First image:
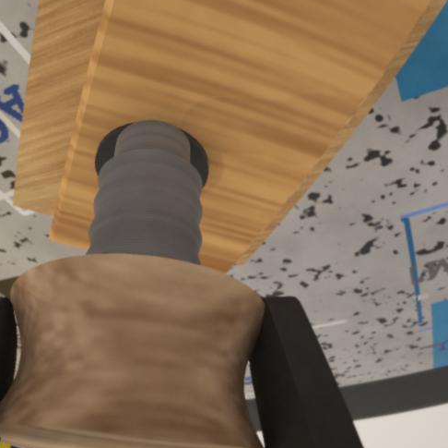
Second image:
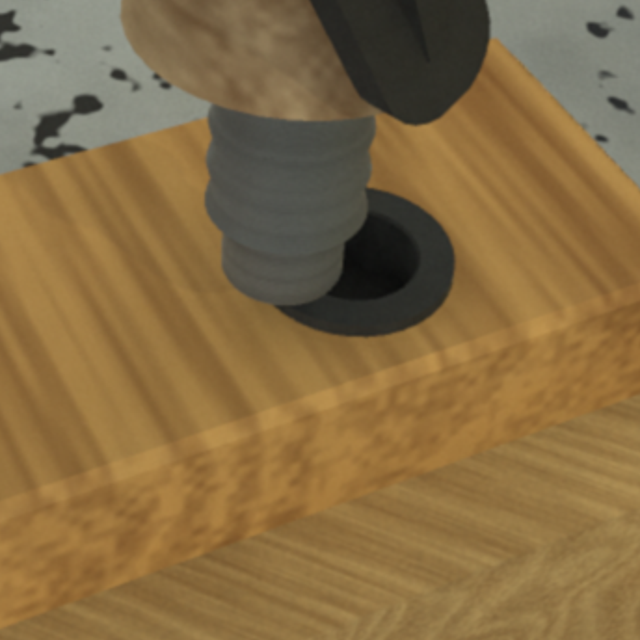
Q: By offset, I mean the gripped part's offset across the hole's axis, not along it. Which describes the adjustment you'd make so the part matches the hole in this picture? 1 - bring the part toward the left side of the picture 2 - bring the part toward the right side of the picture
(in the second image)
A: 2
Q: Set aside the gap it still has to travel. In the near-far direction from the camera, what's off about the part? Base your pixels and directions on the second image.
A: It's too near the camera.
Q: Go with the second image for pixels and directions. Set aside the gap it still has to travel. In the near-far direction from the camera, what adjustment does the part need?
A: Move it farther from the camera.
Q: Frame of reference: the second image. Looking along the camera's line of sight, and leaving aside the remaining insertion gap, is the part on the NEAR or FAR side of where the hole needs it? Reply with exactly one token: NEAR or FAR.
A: NEAR
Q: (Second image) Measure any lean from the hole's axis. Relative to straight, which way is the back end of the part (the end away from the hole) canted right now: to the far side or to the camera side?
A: Far side
